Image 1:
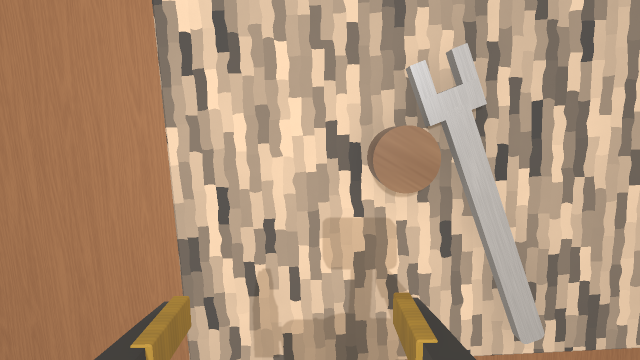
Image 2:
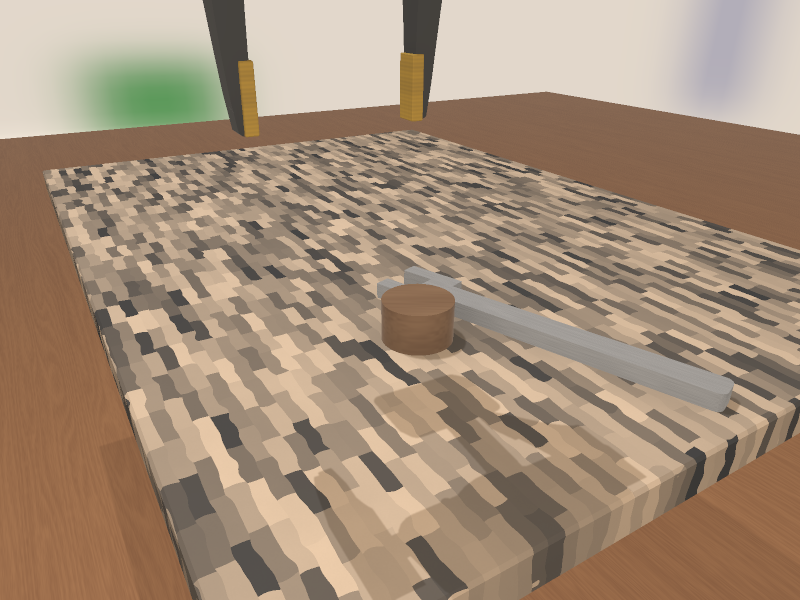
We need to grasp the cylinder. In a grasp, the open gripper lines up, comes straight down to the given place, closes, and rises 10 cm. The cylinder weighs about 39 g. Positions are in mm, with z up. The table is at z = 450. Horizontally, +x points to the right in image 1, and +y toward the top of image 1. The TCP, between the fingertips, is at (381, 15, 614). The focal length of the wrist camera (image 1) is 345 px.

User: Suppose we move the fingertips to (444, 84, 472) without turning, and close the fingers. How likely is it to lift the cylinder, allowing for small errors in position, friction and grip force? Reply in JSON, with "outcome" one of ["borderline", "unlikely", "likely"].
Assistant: {"outcome": "unlikely"}

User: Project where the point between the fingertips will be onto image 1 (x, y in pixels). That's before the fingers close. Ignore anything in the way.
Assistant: (384, 133)

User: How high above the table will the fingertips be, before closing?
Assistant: 22 mm

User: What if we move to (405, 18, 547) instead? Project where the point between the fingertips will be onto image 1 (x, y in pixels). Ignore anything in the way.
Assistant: (340, 246)

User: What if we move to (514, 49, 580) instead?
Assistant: (569, 206)

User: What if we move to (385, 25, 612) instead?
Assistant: (302, 284)

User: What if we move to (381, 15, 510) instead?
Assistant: (302, 233)

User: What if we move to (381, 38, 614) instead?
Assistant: (291, 255)

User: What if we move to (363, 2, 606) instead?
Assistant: (251, 329)

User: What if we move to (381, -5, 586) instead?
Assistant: (296, 319)
